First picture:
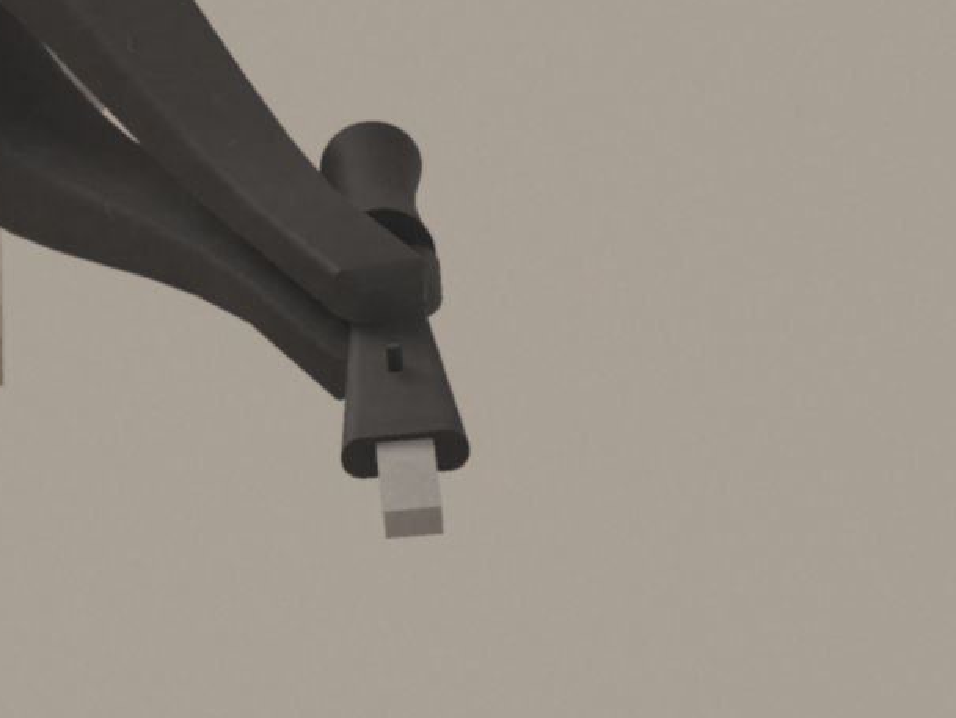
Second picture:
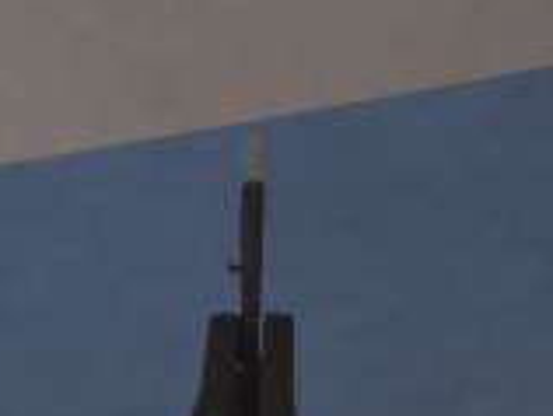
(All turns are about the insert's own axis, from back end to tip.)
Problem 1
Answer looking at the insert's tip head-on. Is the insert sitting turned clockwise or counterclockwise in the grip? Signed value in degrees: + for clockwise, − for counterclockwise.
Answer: -6
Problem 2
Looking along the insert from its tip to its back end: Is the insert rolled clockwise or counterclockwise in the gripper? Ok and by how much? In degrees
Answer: 6 degrees counterclockwise
